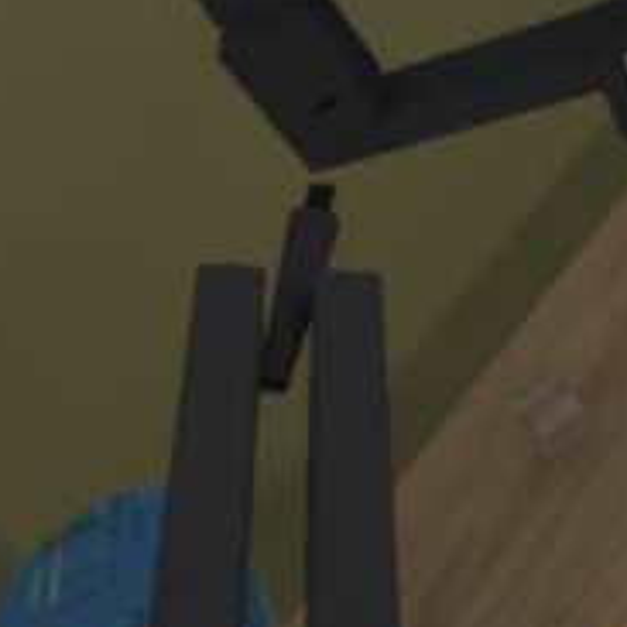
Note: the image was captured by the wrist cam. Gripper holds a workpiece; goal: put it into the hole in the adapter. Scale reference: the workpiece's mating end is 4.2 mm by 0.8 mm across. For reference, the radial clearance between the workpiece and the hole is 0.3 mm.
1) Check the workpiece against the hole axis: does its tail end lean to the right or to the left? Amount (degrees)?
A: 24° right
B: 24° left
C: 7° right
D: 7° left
D
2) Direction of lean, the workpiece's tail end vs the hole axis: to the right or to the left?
left
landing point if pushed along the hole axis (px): (326,105)
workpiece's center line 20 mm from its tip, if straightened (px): (319,280)
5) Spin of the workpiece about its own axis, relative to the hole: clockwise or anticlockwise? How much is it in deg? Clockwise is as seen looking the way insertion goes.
Hard to tell from this view: probably between 50° clockwise and 11° clockwise. A closer look or another angle would help.
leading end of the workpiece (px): (323,185)
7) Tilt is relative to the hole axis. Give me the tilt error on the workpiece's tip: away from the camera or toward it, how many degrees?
Away from the camera, 4°
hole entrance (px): (326,106)
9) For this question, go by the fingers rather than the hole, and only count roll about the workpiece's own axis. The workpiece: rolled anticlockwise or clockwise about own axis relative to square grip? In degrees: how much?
Can't tell exactly from this view: probably between 26° clockwise and 13° anticlockwise. I'd look again from closer, or from another side.
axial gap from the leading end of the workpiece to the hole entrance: 20.7 mm
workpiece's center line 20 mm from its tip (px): (301,271)
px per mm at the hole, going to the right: 6.0
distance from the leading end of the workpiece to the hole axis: 0.1 mm
